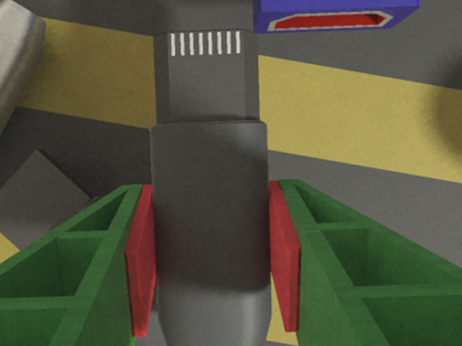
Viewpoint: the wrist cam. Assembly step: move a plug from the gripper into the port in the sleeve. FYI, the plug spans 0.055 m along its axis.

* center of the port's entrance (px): (330, 21)
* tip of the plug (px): (205, 35)
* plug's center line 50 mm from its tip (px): (215, 319)
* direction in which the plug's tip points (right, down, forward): [-0.03, -1.00, -0.09]
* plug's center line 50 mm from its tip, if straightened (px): (215, 319)
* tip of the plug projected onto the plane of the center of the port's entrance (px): (205, 27)

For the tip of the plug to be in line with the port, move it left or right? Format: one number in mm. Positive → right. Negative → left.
21

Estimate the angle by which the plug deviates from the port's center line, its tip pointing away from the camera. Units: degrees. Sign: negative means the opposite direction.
0
